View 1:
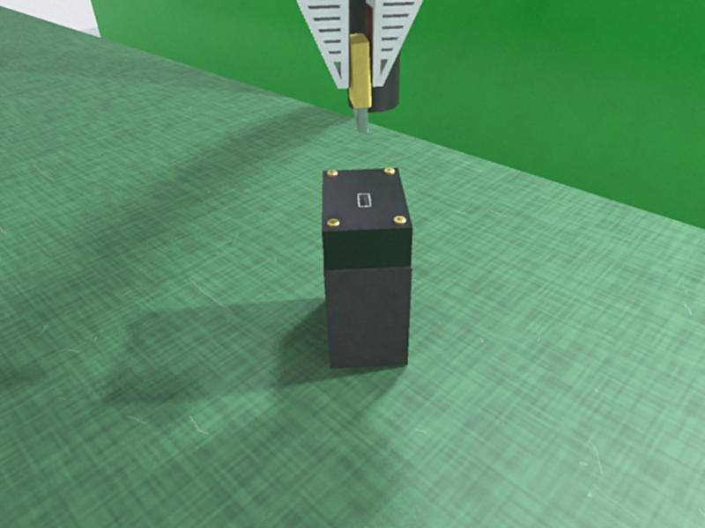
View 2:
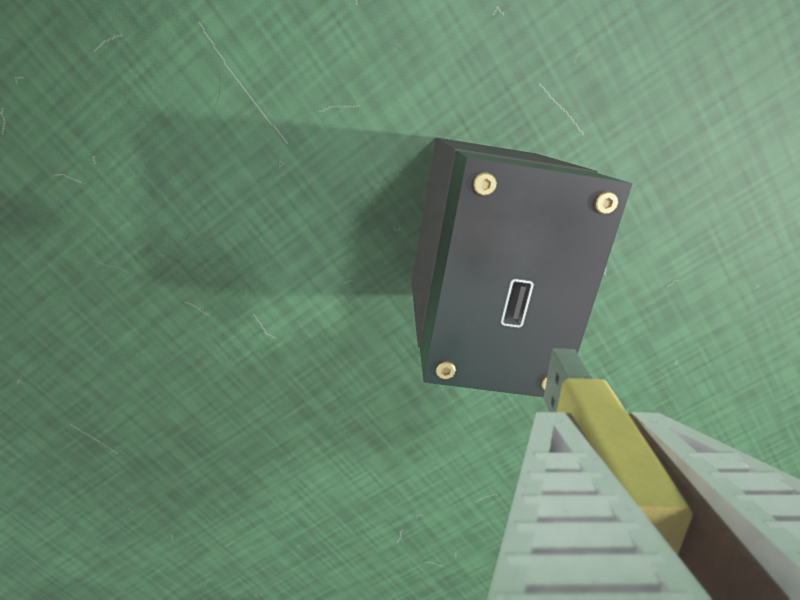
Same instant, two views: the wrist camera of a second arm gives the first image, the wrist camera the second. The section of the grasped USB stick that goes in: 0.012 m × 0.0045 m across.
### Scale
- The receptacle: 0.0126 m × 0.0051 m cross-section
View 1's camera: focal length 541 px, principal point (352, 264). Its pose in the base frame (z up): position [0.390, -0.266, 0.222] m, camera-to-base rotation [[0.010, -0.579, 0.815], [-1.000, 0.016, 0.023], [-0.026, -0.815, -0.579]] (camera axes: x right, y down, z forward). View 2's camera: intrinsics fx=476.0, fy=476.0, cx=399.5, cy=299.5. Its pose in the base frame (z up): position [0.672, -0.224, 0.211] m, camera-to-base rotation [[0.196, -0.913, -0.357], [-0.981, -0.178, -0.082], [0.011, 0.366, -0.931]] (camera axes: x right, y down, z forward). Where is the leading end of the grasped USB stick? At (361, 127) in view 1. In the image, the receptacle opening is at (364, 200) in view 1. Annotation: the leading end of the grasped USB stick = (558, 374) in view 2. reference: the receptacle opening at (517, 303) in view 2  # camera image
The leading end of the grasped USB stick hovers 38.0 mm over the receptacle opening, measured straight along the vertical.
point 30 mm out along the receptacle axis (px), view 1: (363, 143)
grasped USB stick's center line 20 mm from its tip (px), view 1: (359, 85)
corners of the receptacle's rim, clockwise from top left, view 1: (358, 194), (368, 193), (370, 206), (359, 206)
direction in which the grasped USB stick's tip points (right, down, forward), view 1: [0.05, 0.79, 0.62]
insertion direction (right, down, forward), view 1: [0.03, 0.82, 0.58]
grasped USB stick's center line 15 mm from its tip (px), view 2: (583, 422)
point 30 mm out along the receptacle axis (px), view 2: (550, 355)
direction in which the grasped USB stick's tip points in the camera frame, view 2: [0.02, -0.41, 0.91]
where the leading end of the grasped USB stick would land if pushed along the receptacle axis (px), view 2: (514, 303)
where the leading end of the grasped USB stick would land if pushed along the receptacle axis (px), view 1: (362, 200)

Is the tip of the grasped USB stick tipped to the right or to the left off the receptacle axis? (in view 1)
right

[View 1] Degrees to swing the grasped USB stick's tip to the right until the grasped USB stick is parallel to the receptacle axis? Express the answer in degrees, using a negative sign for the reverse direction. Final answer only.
-2

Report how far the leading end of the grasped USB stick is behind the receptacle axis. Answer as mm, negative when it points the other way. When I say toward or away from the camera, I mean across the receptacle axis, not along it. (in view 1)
0

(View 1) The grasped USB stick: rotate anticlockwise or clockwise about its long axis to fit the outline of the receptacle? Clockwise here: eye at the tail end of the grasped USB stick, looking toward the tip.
clockwise

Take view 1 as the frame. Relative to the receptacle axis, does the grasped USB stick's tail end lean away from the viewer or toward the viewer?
toward

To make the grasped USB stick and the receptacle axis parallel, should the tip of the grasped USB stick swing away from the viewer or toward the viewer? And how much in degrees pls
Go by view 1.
3° toward
